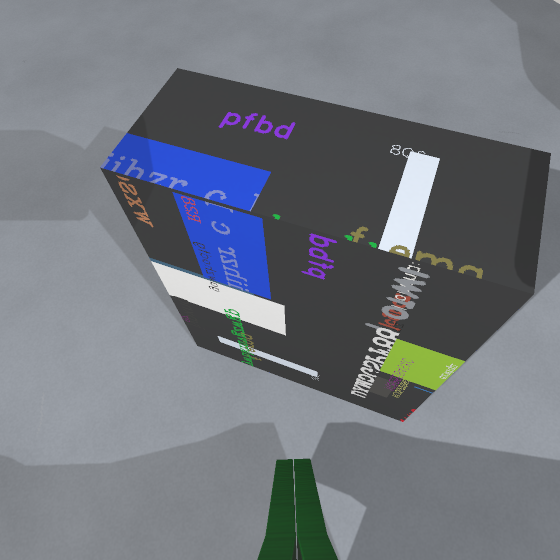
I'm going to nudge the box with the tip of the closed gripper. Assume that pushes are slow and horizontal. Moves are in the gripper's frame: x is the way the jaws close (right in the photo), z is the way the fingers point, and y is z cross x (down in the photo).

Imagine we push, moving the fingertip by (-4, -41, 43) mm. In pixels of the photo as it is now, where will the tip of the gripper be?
(274, 276)

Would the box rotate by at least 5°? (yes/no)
yes

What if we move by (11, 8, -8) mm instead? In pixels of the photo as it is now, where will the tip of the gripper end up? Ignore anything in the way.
(342, 530)
